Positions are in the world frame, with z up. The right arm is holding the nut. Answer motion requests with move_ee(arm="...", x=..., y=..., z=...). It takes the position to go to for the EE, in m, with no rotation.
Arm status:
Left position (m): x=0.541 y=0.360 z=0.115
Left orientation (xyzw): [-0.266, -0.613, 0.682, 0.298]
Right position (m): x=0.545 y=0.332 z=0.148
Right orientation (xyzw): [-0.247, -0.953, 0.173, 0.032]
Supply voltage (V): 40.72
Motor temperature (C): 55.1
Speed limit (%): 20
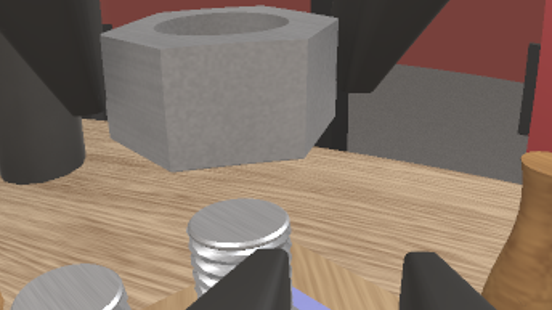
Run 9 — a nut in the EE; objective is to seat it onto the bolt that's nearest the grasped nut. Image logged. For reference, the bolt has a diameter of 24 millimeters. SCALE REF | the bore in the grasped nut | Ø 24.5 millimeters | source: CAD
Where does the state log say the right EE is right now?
x=0.545 y=0.332 z=0.148

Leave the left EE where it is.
move_ee(arm="left", x=0.541, y=0.360, z=0.115)

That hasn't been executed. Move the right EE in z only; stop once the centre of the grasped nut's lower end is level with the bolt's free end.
move_ee(arm="right", x=0.545, y=0.332, z=0.124)
